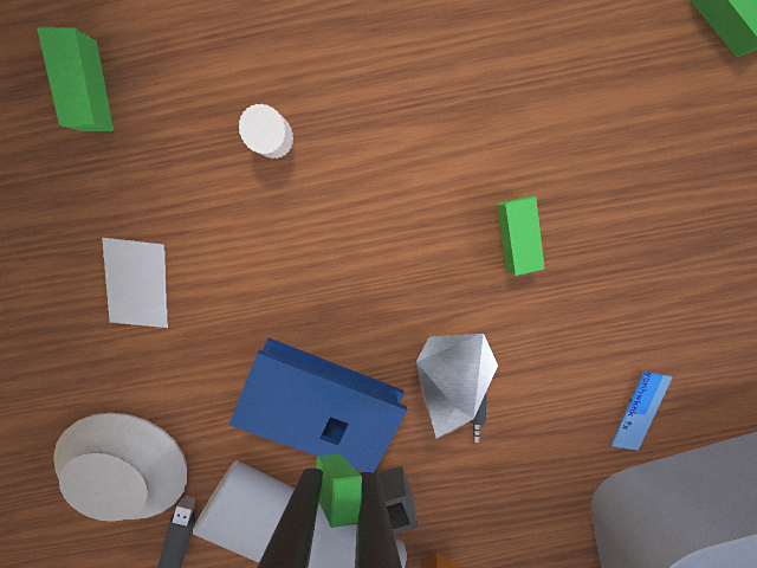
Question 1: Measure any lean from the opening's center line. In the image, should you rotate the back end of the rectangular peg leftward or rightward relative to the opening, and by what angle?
Leftward, 13°

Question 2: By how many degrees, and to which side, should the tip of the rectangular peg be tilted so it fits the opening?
13° to the right

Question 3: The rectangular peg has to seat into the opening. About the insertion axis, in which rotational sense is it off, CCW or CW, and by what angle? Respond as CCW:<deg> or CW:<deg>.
CCW:18

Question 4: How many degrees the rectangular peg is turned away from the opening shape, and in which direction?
18° counterclockwise

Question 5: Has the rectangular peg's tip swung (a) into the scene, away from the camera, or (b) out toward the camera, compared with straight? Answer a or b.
a
